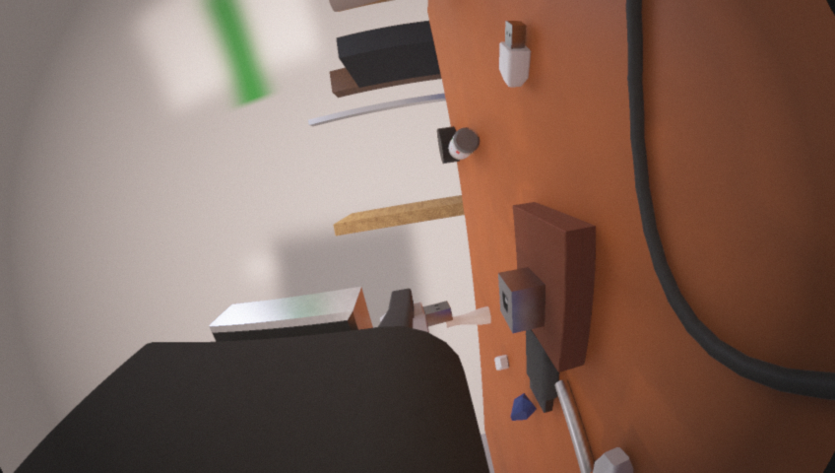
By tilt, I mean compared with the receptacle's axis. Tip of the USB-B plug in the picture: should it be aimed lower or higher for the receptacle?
lower
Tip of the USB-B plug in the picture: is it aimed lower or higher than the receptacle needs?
higher
